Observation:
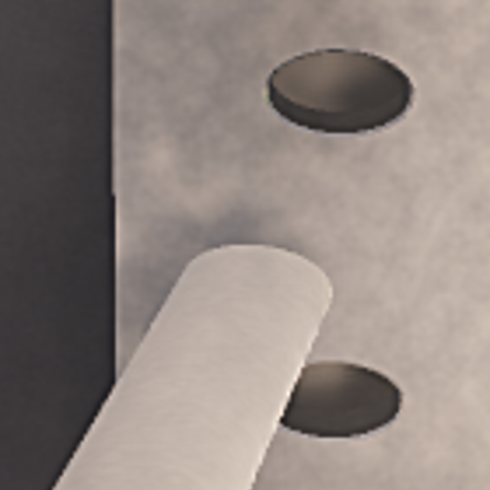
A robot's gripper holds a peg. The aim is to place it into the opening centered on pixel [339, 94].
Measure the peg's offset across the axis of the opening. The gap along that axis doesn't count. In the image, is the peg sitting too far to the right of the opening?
No
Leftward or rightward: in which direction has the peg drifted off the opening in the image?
Leftward
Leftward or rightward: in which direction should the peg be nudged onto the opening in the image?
Rightward
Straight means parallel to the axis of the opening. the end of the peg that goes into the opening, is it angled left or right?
right
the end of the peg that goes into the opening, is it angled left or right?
right
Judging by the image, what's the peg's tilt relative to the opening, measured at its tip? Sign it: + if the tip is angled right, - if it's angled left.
7.3°
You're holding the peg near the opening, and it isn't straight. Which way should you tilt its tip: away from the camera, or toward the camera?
toward
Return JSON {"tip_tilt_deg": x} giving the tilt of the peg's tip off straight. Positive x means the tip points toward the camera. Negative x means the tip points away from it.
{"tip_tilt_deg": -1.6}
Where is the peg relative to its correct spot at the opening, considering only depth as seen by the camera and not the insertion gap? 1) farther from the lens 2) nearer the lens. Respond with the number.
1
